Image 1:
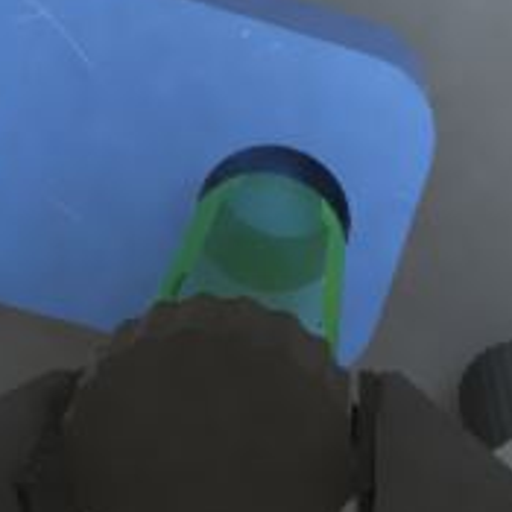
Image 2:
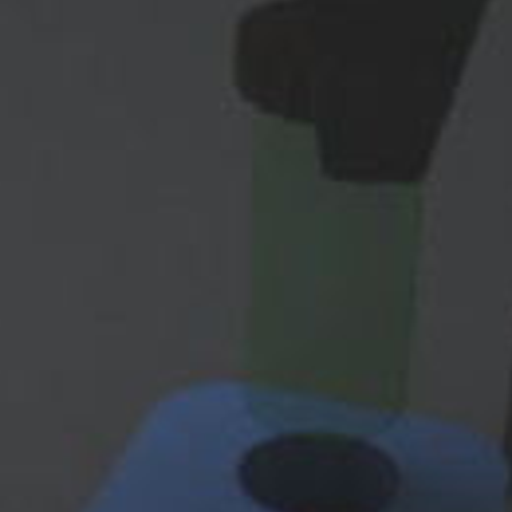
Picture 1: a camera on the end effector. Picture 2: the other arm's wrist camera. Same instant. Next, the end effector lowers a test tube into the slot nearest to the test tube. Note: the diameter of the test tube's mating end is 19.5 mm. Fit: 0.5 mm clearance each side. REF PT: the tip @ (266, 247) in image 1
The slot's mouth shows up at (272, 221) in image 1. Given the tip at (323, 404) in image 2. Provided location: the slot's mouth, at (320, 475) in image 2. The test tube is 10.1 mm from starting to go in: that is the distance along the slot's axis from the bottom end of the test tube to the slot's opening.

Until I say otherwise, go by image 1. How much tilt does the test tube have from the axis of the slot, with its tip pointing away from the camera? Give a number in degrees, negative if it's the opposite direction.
0
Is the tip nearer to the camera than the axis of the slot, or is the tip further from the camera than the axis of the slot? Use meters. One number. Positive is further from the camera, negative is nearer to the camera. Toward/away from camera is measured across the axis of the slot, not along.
-0.0003
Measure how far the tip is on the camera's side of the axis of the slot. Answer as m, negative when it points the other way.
+0.0003
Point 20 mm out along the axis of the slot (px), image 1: (256, 281)
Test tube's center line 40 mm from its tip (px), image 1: (222, 413)
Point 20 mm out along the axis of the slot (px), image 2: (330, 333)
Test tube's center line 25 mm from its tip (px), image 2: (336, 217)
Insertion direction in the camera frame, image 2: [0.00, 0.81, 0.59]
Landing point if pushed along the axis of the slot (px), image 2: (317, 474)
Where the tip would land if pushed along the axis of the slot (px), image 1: (274, 218)
